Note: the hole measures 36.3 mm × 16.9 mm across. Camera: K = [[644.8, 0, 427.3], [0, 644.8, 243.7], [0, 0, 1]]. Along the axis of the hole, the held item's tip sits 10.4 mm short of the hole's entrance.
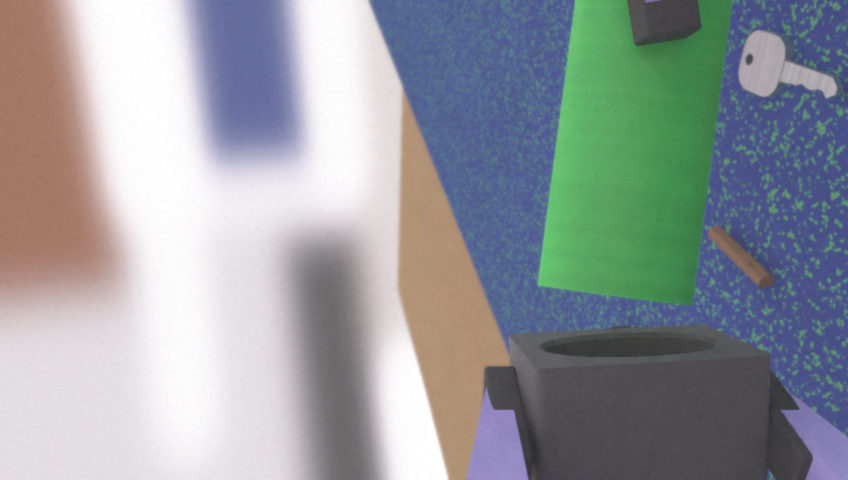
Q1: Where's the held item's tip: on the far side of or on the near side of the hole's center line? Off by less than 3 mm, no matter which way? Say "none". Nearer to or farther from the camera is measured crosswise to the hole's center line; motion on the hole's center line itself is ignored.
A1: none
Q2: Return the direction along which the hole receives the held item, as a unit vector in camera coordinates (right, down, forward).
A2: [0.03, 0.99, 0.11]
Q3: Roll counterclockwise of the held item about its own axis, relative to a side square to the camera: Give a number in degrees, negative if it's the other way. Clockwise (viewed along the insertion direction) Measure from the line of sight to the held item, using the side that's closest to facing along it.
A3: 20.9
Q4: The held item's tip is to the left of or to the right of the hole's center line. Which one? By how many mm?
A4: 2.9 mm left
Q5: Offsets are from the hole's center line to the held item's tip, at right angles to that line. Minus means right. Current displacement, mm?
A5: 2.9 mm
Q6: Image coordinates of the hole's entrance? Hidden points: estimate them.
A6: [629, 343]
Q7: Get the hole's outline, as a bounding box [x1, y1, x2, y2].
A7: [543, 333, 716, 355]
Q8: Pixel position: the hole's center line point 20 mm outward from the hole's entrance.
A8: [630, 248]
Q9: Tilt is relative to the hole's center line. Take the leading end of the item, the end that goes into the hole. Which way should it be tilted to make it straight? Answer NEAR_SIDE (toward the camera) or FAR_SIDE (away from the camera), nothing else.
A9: FAR_SIDE
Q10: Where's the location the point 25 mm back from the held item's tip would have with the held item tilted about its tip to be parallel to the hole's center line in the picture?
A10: [615, 173]
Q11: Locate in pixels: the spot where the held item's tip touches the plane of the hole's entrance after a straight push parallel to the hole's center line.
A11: [615, 344]
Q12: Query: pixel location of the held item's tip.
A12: [615, 295]
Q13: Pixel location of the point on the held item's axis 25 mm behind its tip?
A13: [631, 175]
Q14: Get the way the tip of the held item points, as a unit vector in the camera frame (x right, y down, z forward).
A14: [-0.13, 0.99, 0.00]
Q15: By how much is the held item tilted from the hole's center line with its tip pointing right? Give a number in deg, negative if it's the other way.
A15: -7.1
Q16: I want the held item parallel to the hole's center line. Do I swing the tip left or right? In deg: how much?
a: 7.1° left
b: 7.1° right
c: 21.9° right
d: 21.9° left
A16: b
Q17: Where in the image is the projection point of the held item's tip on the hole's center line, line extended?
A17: [629, 294]
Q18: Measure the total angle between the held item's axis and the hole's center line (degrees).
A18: 11.3
